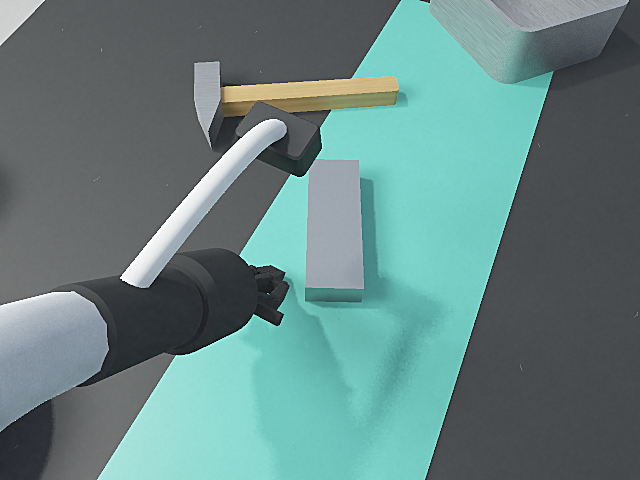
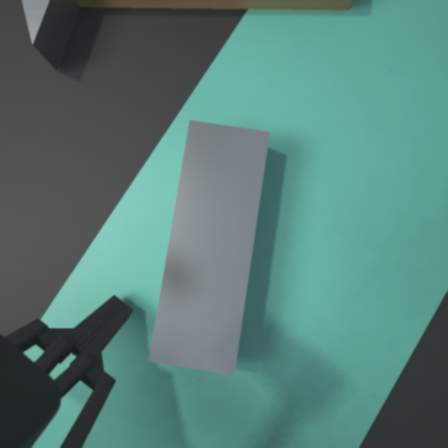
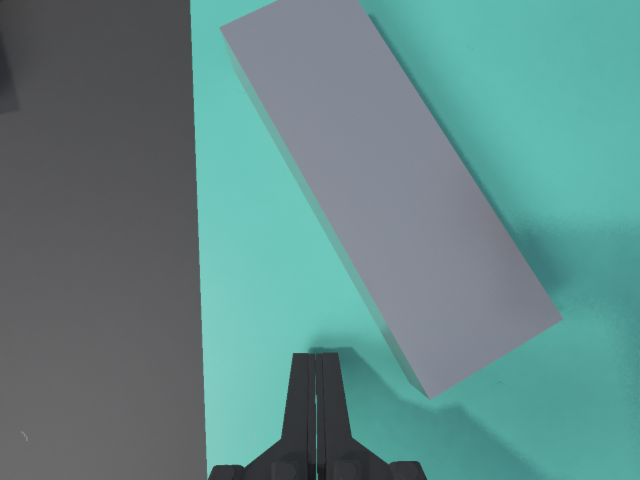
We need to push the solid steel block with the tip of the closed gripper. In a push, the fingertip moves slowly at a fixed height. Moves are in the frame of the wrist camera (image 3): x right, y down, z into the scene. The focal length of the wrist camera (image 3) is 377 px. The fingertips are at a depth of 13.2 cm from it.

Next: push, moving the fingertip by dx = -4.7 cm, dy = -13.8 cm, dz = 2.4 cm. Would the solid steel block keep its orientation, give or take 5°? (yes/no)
yes
